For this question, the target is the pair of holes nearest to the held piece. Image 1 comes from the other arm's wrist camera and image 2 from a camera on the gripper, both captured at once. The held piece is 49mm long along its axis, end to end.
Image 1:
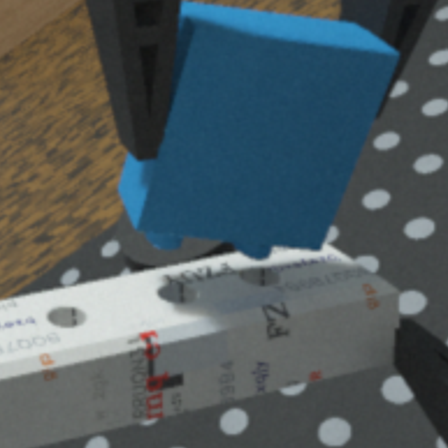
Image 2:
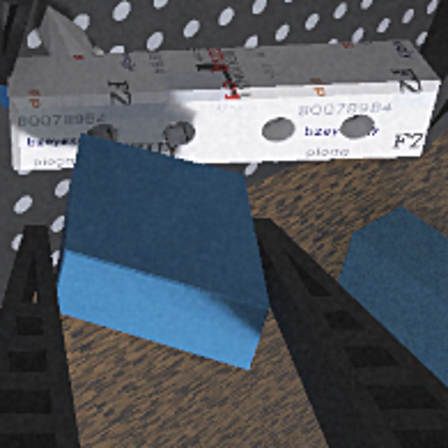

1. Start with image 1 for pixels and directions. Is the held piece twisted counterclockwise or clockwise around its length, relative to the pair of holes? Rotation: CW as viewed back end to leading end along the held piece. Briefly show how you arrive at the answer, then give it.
Across its leading end, its midline runs from [145, 239] to [267, 253]
Matched to the pair of holes, that would run from [150, 247] to [261, 245]
So it's rolled about 11° clockwise
=> Clockwise
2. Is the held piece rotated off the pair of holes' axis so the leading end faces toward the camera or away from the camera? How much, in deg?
5° away
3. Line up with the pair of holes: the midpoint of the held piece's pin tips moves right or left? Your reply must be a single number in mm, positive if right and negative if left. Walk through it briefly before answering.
Leading end at [206, 246], pair of holes at [219, 284]
Gap along the axis ≈ 8.0 mm
Pushed straight in, it lands at [207, 281]
Its miss has a component of 11.5 px left
Scale that way ≈ 5.23 px/mm
Offset = 11.5 / 5.23 = 2.2 mm
=> 2.2
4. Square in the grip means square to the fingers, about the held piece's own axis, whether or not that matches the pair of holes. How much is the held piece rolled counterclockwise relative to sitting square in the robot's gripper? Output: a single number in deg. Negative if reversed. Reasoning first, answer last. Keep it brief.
Across its leading end, its midline runs from [145, 239] to [267, 253]
Square in the fingers, that would run from [150, 247] to [260, 244]
So it's rolled about 13° clockwise
=> -13
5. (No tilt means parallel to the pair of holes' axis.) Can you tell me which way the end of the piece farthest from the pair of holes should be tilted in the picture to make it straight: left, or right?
Left
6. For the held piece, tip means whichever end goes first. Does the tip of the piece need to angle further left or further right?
Further right
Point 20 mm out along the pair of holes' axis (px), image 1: [217, 193]
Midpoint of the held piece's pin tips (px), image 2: [153, 163]
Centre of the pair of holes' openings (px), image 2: [140, 135]
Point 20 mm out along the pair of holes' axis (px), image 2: [157, 197]
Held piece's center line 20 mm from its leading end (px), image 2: [154, 214]
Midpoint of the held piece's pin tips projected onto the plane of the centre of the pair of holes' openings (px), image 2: [146, 140]
